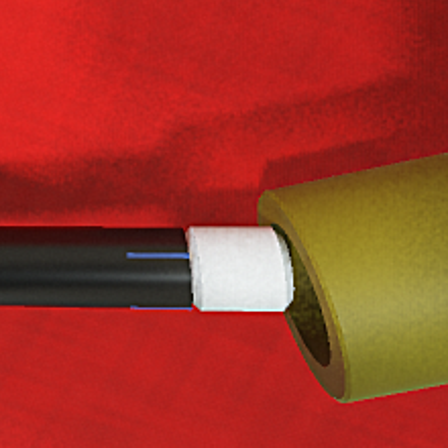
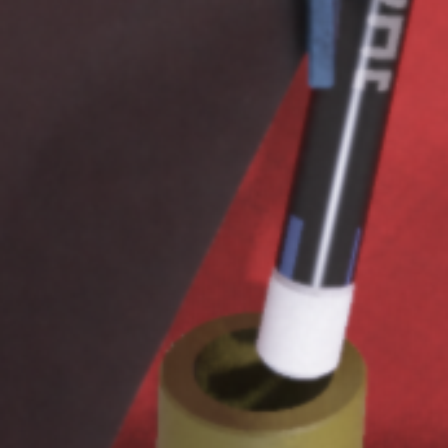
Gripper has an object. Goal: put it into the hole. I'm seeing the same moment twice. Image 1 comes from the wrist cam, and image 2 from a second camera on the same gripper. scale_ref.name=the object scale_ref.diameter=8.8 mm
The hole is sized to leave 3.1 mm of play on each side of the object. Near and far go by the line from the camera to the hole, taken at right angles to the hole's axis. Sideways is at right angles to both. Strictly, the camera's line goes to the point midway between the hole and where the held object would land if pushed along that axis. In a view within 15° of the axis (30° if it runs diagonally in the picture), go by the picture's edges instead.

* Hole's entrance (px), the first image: [297, 293]
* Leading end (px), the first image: [285, 268]
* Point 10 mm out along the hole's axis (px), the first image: [207, 311]
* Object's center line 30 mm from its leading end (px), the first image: [9, 265]
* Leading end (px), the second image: [295, 362]
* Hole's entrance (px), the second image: [263, 367]
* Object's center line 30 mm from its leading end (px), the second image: [351, 94]
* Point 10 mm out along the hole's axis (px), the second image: [267, 284]
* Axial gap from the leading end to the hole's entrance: 0.8 mm
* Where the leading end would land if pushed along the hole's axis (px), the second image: [295, 368]
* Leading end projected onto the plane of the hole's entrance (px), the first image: [292, 267]
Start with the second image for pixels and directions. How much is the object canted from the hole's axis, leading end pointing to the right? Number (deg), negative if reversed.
-8
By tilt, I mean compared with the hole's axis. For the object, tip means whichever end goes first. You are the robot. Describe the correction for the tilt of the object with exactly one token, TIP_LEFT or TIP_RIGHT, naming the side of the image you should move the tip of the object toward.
TIP_RIGHT
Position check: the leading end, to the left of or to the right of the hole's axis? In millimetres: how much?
Right, 3.4 mm
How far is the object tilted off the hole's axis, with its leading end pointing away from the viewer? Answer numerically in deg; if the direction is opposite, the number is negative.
-8
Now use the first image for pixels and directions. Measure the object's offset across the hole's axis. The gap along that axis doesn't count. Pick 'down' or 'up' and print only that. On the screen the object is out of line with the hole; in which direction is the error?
up
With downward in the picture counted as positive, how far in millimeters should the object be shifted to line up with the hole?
+2.6 mm
